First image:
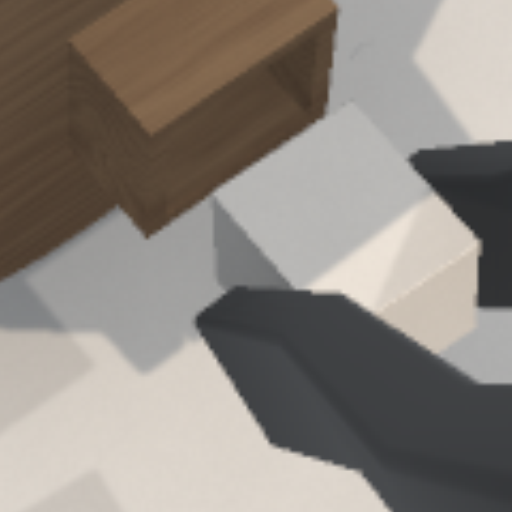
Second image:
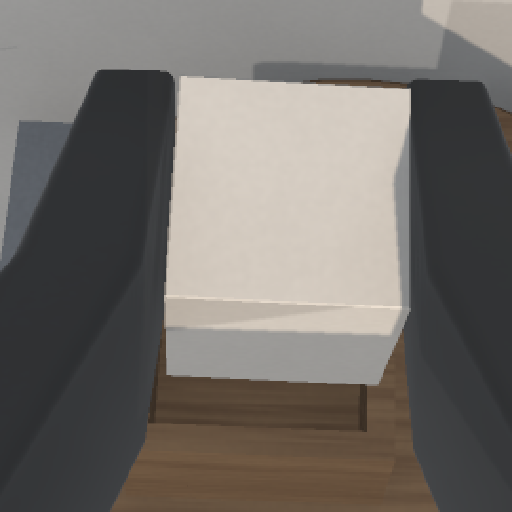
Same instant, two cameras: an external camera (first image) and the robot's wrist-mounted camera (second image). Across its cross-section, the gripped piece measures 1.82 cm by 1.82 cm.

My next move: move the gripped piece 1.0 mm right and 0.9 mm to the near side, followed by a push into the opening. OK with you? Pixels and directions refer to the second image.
No. That move goes the wrong way. Swing the gripped piece's back end 5° to the far side, pivoting on its leading end. Shift the gripped piece 1.0 mm left and 0.9 mm to the near side. Then slide it straight in.
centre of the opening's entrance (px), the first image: (241, 124)
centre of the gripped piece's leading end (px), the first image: (282, 190)
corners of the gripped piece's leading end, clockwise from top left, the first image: (210, 192), (351, 99), (351, 188), (215, 278)
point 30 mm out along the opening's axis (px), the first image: (421, 331)
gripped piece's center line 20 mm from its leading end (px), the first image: (400, 323)
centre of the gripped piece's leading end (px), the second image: (276, 280)
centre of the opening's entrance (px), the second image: (262, 325)
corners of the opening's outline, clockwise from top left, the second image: (163, 226), (367, 235), (366, 431), (148, 423)
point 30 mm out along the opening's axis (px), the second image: (271, 172)
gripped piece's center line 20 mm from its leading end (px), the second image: (290, 195)
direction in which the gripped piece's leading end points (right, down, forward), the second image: [-0.07, 0.41, 0.91]
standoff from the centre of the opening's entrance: 8.3 mm
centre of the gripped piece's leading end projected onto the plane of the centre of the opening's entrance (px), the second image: (273, 317)
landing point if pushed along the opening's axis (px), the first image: (233, 133)
